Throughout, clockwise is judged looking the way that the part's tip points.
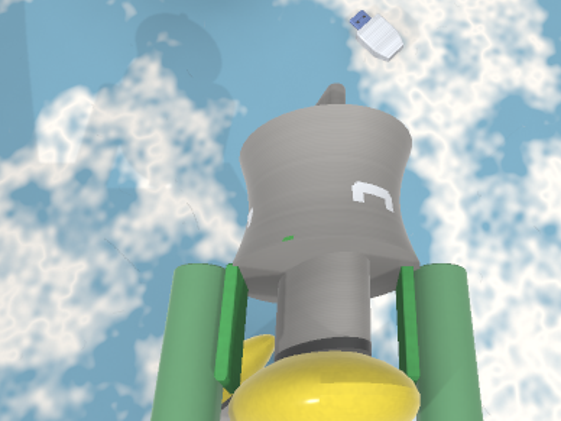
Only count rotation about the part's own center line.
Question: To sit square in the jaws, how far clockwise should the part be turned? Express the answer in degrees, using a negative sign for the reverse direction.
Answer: -21
